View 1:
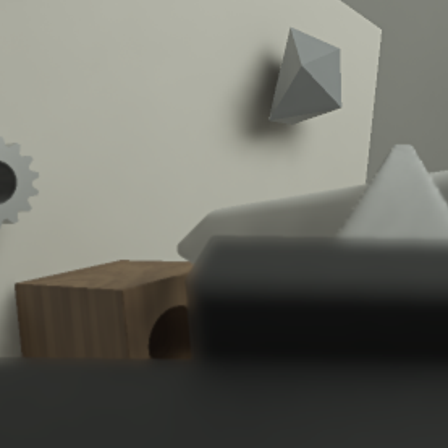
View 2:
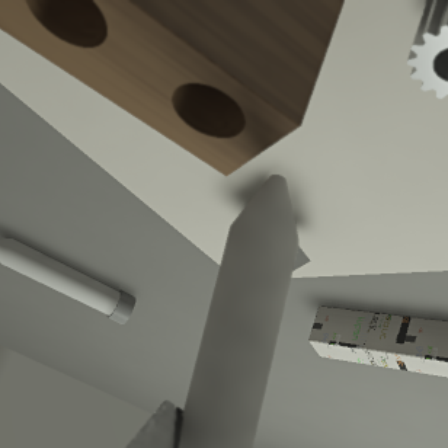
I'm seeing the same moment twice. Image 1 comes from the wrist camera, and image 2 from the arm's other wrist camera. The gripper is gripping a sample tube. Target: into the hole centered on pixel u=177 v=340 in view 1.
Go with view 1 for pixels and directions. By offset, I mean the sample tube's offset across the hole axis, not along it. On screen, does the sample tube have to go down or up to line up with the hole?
Down

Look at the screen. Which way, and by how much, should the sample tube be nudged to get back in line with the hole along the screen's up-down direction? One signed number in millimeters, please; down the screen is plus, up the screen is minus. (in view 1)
+25.9 mm

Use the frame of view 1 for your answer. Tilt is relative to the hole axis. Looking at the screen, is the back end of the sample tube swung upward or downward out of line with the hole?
upward

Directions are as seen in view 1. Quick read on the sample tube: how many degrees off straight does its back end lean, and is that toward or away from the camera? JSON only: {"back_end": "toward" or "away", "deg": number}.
{"back_end": "toward", "deg": 3}
